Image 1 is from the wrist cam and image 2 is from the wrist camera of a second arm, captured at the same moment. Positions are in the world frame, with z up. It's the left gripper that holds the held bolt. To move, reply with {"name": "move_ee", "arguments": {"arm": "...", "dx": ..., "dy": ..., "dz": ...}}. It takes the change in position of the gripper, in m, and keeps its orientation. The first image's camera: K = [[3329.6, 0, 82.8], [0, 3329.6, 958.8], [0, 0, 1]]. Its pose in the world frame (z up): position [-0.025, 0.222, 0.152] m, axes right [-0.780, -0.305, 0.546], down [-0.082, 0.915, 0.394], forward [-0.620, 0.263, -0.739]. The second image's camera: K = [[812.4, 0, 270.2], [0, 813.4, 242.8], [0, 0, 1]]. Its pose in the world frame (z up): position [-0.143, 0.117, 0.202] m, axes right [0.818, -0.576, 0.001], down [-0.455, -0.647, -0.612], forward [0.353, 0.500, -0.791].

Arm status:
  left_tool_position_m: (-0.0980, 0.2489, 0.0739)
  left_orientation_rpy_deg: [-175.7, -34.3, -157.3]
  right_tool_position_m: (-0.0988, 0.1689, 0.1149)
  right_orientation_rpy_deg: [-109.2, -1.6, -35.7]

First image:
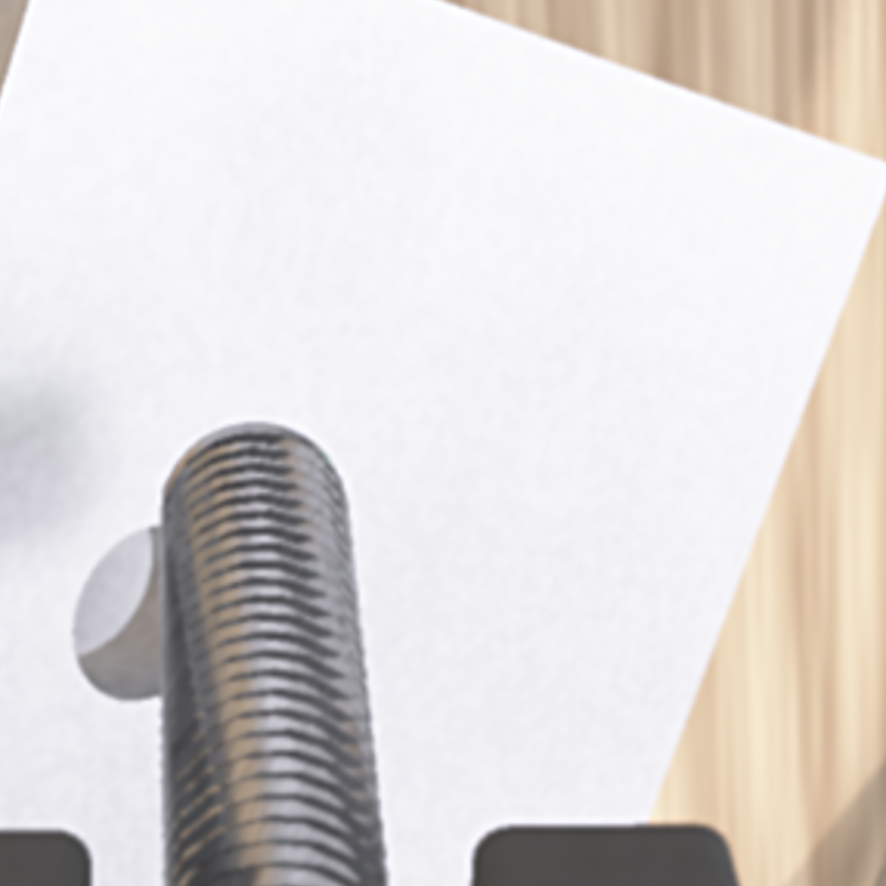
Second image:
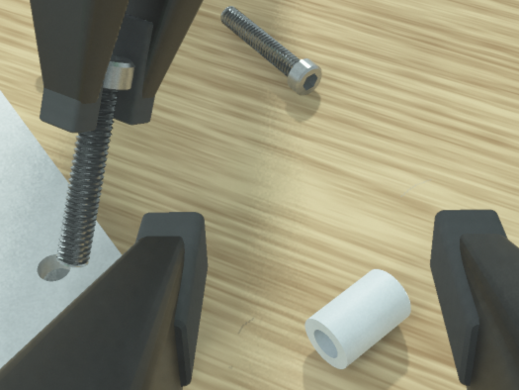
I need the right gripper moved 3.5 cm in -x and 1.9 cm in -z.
{"name": "move_ee", "arguments": {"arm": "right", "dx": -0.0350, "dy": 0.0000, "dz": -0.0190}}
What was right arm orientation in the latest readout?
[-109.2, -1.6, -35.7]
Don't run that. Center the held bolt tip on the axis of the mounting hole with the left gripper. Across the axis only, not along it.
{"name": "move_ee", "arguments": {"arm": "left", "dx": -0.0032, "dy": 0.0071, "dz": 0.0000}}
